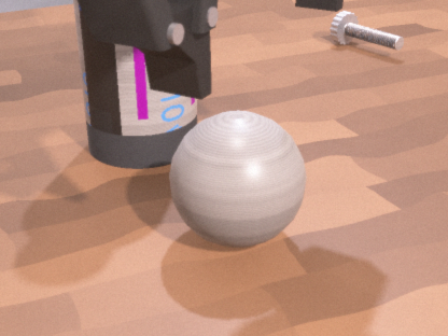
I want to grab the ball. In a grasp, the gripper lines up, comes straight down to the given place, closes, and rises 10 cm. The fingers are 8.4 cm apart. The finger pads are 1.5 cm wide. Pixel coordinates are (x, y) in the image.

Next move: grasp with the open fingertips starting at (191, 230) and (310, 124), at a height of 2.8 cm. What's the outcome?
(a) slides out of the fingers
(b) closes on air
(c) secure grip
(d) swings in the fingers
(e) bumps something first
c
